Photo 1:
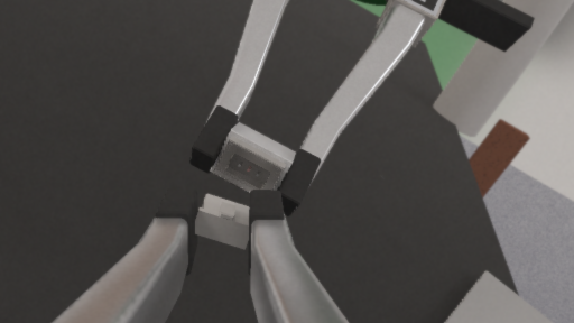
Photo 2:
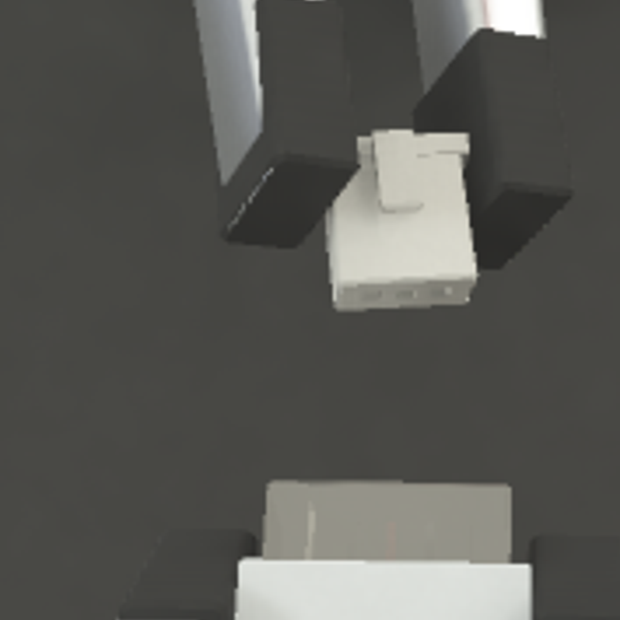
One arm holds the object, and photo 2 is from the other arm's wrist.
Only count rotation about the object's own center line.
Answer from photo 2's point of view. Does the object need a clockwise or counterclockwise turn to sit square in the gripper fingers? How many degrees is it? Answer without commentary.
clockwise, 17.6°
